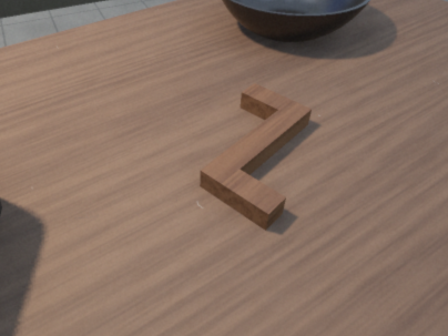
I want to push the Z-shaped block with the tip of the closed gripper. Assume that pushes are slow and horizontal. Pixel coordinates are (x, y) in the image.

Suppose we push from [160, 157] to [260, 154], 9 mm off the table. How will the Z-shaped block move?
It slides, and turns counterclockwise by about 25° (seen from above).
